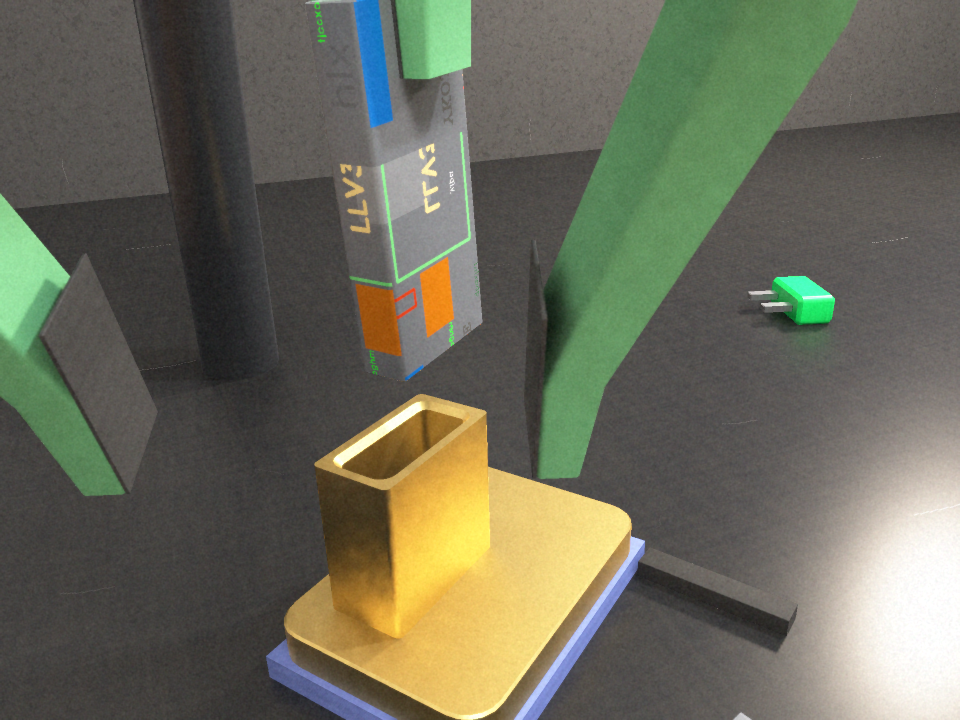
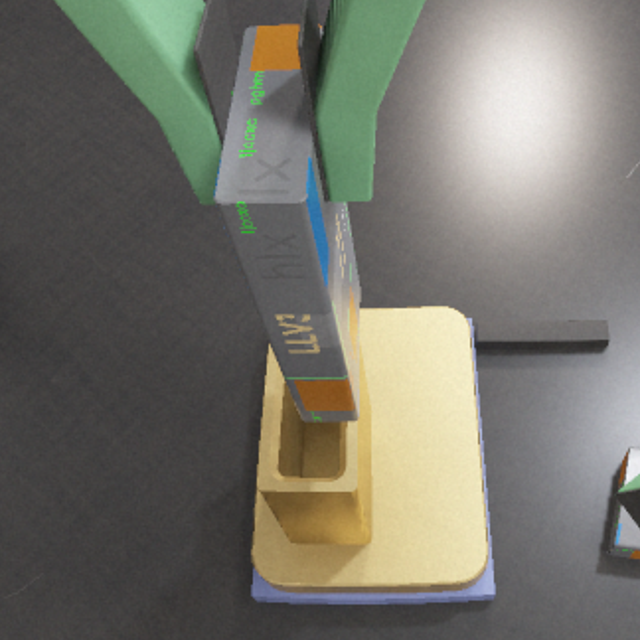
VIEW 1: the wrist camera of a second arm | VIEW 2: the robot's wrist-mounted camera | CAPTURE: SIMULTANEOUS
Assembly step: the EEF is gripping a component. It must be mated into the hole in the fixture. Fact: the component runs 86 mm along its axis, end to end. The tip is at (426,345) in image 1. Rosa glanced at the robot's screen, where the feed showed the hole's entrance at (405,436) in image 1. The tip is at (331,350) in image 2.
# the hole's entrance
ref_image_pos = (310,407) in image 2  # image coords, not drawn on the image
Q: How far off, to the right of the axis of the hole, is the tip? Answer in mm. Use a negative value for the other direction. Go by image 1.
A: 8
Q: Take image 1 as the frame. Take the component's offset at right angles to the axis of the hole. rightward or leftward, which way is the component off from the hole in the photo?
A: rightward
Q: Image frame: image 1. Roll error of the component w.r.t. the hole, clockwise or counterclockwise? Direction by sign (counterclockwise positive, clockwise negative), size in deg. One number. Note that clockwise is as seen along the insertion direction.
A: 0
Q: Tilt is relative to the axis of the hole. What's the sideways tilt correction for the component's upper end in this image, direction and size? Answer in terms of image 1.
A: Right, 3°
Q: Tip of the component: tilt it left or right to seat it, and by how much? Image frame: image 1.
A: Left by 3°
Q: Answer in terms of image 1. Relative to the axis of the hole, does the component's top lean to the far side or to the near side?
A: near side
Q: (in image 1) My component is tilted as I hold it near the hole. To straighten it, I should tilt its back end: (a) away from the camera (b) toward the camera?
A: a
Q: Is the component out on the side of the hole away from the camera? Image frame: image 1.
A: No
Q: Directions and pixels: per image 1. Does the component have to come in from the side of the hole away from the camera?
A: No
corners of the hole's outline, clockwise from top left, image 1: (336,461), (423,402), (466,414), (383,477)
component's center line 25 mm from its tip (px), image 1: (416,258)
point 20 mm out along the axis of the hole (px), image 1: (400,374)
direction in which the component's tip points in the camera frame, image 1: [0.07, 0.88, 0.47]
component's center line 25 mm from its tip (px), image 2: (318,300)
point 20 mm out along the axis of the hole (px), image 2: (299,372)
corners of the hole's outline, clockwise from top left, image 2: (285,345), (342,345), (338,475), (275,474)
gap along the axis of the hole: 30 mm
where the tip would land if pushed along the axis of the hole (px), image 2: (344,405)
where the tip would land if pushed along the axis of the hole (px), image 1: (432,443)
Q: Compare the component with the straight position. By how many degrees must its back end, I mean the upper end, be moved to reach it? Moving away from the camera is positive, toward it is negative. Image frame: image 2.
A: +5°
